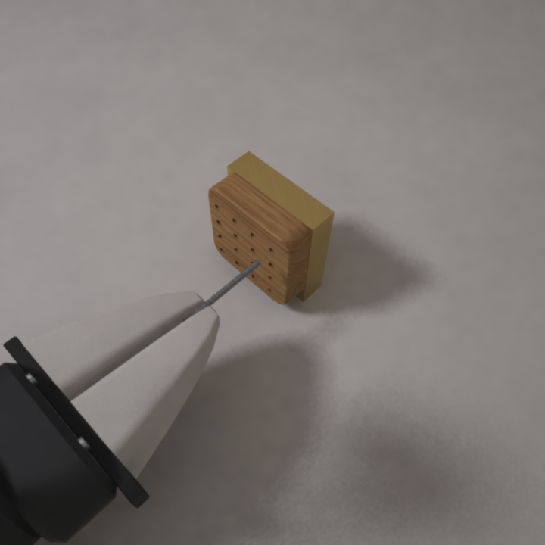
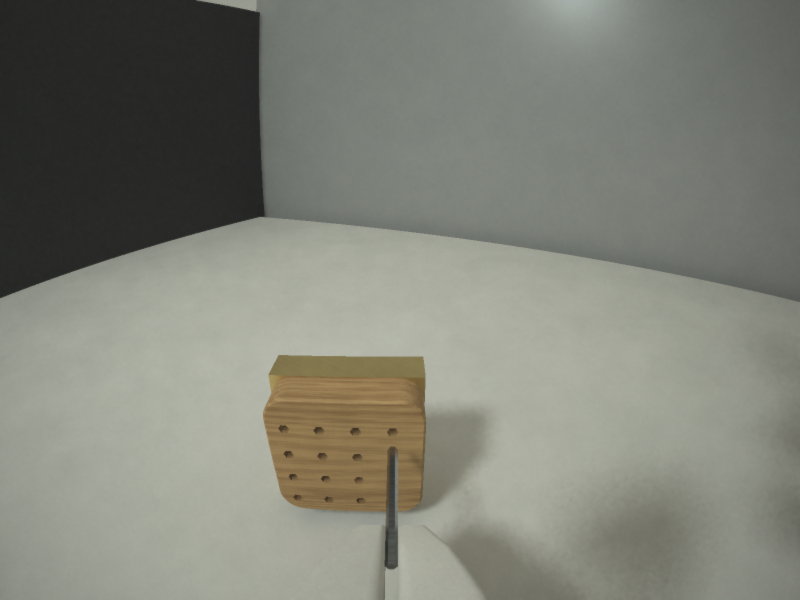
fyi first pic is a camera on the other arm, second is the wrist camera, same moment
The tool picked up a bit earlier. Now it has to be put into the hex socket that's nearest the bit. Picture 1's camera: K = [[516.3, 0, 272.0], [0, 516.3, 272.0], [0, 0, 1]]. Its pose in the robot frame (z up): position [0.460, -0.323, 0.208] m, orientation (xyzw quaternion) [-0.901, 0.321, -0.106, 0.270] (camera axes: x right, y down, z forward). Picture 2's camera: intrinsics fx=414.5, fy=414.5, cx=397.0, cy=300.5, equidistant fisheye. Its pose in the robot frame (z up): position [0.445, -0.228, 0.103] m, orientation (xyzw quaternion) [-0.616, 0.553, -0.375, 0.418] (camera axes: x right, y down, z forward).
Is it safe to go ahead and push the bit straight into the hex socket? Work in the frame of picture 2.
Yes. It's lined up and straight, so push it straight in.
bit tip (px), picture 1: (259, 261)
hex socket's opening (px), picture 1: (271, 251)
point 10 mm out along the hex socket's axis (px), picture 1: (256, 263)
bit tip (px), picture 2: (392, 449)
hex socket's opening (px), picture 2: (392, 432)
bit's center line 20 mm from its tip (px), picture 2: (392, 494)
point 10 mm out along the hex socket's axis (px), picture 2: (392, 452)
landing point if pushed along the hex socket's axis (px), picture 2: (392, 432)
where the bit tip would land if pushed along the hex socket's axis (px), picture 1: (272, 251)
